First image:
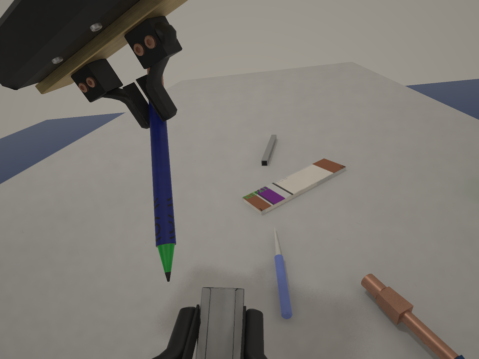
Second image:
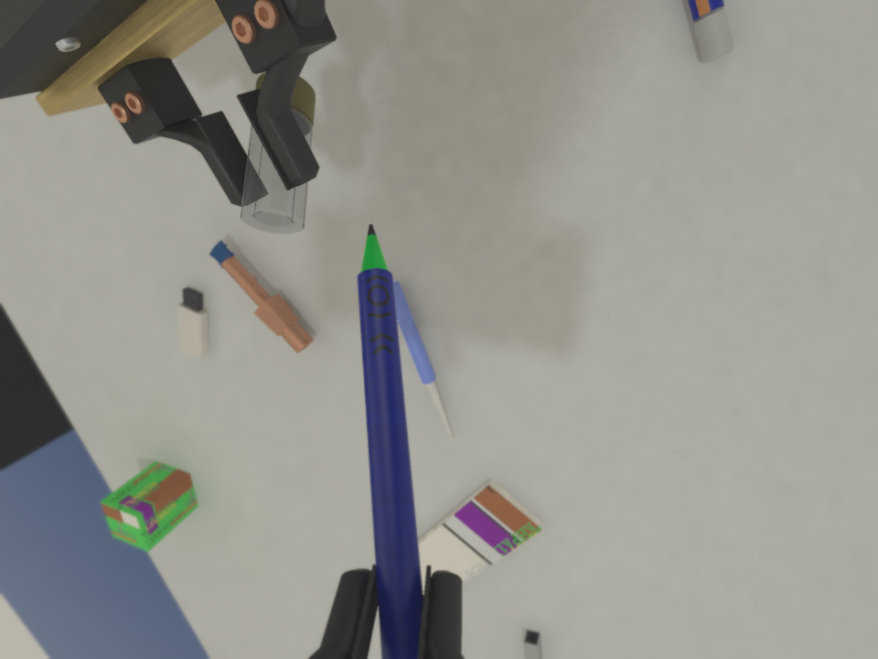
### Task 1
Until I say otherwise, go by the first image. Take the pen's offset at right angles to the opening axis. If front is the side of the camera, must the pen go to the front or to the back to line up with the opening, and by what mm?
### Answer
To the front, 17.7 mm.
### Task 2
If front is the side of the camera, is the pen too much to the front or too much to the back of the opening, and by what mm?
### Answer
Too much to the back, 17.7 mm.
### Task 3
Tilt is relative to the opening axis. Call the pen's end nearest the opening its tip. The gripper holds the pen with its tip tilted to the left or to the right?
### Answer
The tip is tilted to the right.
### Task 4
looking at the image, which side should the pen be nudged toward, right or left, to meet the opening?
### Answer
right
